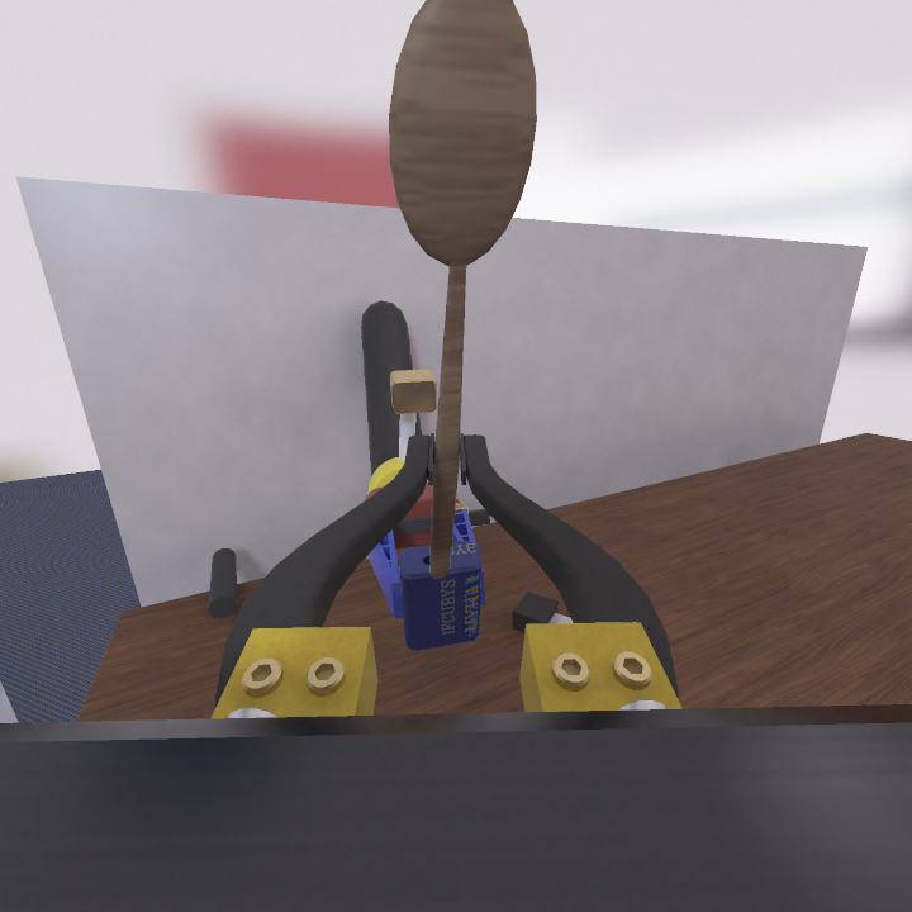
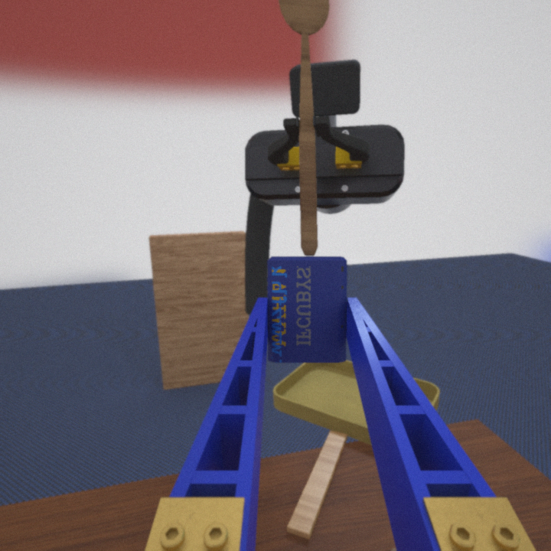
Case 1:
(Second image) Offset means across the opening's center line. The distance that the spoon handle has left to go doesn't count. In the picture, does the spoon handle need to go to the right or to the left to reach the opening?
It needs to go to the right.
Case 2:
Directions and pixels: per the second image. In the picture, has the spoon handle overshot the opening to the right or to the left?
It has overshot to the left.
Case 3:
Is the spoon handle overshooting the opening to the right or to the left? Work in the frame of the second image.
left
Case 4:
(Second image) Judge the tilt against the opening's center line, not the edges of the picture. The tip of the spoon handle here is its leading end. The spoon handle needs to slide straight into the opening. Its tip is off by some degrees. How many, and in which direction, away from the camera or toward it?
13 degrees, toward the camera.
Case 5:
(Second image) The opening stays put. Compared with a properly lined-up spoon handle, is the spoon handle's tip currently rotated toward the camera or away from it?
The tip is rotated 13° toward the camera.
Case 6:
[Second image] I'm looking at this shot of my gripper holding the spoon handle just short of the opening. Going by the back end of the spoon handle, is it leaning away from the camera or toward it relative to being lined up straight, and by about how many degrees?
Away from the camera, 13°
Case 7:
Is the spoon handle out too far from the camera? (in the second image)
Yes
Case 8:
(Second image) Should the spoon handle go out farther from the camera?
No
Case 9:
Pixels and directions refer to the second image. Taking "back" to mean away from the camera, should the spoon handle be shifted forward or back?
forward
